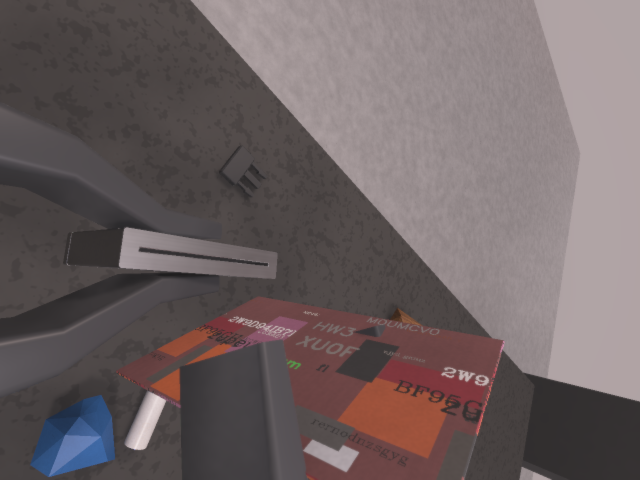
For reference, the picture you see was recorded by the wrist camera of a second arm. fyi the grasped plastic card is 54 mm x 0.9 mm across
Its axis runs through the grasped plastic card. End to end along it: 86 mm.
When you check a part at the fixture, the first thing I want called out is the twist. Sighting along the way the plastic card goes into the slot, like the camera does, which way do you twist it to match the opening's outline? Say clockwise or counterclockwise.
clockwise
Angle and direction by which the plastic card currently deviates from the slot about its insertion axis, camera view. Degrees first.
22° counterclockwise
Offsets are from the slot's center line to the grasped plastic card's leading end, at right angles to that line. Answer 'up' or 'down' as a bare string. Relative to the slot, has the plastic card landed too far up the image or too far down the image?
down
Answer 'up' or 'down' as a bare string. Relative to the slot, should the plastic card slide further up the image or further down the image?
up
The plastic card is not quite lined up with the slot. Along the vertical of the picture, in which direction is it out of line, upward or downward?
Downward
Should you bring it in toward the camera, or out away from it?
Out away from it
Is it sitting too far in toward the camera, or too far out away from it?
Too far in toward the camera
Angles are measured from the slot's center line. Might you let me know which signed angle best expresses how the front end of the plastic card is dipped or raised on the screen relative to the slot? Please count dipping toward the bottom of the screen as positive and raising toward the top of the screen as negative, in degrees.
-3°
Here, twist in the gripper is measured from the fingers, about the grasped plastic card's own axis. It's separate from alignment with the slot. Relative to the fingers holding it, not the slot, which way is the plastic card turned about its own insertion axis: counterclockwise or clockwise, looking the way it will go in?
Counterclockwise
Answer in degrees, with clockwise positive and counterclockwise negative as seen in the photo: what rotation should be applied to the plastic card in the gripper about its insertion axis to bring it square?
+22°
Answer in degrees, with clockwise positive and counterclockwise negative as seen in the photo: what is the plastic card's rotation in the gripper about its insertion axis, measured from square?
-22°
